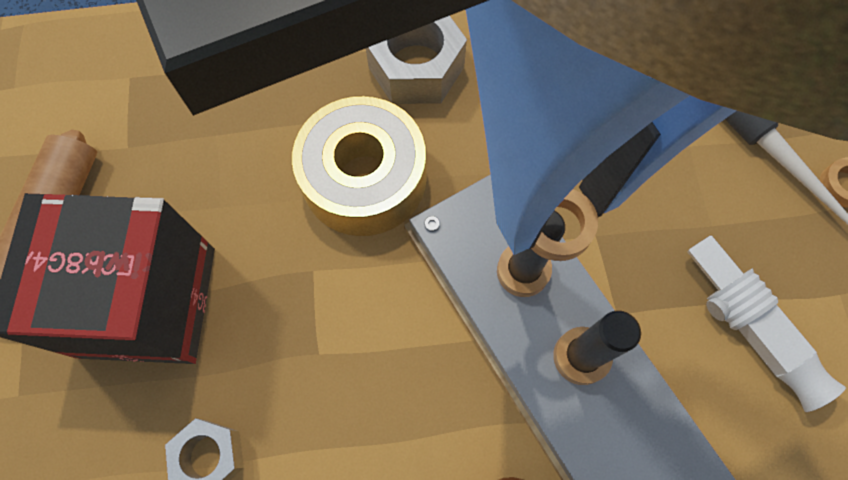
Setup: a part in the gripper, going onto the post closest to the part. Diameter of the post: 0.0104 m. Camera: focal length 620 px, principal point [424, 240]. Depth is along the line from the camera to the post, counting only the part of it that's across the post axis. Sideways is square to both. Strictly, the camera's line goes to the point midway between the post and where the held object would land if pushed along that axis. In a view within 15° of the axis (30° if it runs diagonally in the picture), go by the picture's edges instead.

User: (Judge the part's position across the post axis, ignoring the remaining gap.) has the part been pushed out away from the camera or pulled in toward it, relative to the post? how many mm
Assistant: pulled in toward the camera, 3.0 mm
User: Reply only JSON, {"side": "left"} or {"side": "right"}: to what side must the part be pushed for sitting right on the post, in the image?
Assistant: {"side": "left"}
